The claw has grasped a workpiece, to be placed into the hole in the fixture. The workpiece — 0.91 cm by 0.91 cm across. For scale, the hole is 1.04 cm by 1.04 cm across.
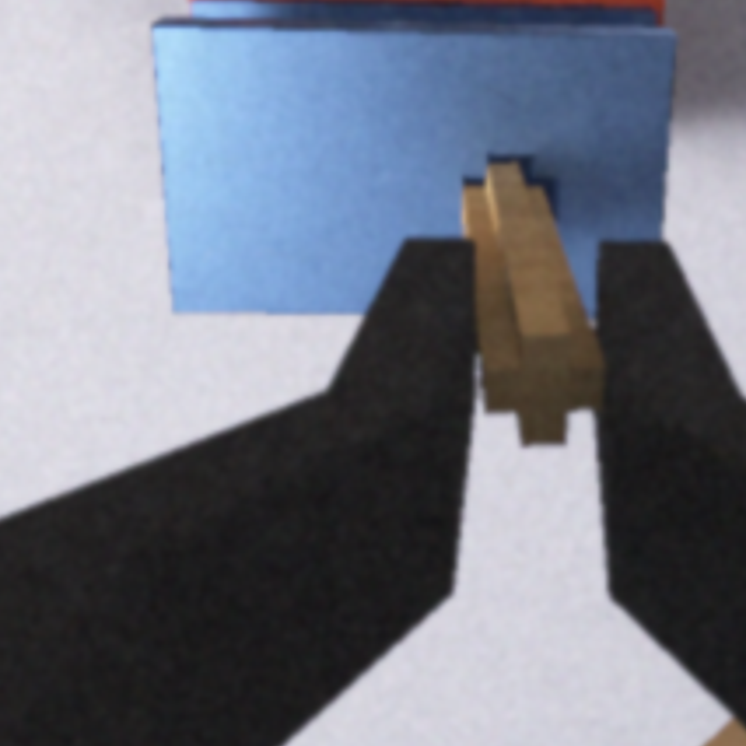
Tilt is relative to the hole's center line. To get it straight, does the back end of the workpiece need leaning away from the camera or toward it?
Away from the camera
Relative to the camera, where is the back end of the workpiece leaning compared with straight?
Toward the camera
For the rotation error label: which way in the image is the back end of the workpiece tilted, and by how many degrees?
Right, 3°
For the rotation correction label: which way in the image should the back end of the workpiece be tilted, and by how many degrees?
Left, 3°
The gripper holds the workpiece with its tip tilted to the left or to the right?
The tip is tilted to the left.
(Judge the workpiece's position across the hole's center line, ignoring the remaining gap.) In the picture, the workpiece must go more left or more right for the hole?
More right
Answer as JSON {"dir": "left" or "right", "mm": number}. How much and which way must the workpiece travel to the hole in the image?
{"dir": "right", "mm": 1.1}
